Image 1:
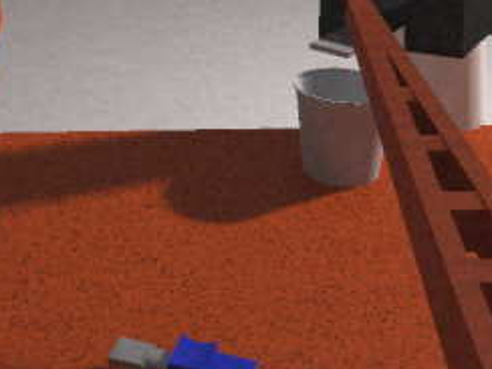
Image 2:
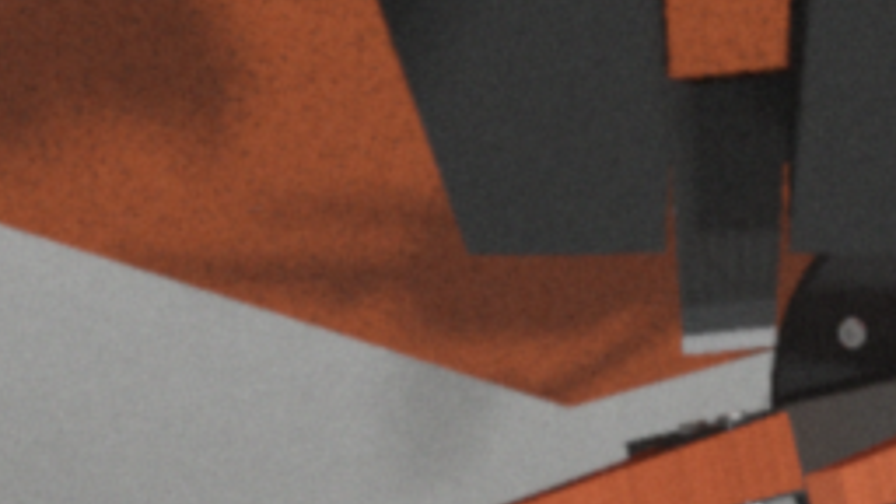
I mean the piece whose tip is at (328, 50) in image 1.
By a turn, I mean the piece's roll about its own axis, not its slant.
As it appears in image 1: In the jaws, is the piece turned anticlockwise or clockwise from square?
Clockwise
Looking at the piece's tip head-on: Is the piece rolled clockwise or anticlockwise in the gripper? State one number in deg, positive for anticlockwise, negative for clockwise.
-6
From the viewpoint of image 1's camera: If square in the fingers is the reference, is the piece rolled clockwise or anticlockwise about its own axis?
Clockwise
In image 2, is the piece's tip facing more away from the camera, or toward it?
Away
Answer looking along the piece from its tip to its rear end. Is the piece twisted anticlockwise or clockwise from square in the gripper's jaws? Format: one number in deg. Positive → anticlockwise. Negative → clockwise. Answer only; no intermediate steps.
-6
